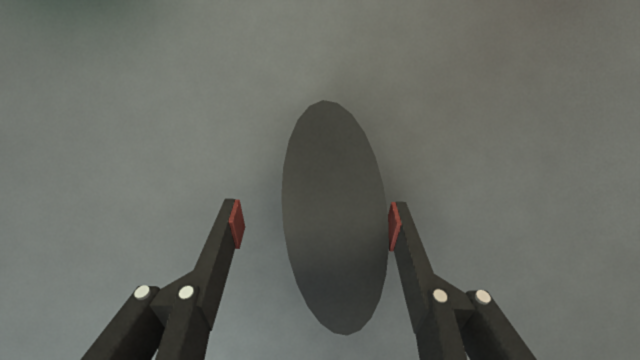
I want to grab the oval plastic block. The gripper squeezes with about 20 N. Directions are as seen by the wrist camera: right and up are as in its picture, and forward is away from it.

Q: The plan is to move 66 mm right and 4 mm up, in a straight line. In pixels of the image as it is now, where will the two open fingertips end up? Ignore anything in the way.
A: (373, 205) and (517, 208)

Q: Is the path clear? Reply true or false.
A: false
